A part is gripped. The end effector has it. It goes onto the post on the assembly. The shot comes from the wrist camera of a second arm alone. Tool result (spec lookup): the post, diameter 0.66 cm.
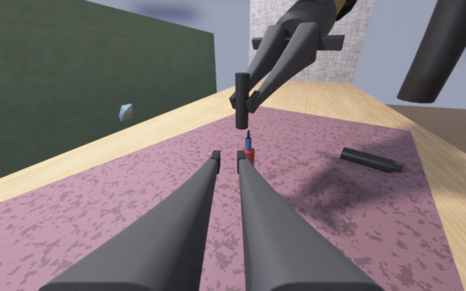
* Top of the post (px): x=248, y=130
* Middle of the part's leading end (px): x=241, y=127
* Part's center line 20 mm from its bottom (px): x=242, y=106
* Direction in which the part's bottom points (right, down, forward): [0.01, 0.88, 0.48]

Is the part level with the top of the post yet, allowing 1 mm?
Yes
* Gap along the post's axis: 0.8 mm
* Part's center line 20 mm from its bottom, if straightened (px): x=242, y=106

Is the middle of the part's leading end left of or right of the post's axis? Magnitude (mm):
6.3 mm left

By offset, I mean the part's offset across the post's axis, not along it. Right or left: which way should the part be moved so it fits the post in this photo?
right

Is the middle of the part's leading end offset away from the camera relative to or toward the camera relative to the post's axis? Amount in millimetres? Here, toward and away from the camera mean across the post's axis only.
Unclear from this view: somewhere between 3.0 mm away and 13.0 mm away. A closer look or another angle would help.
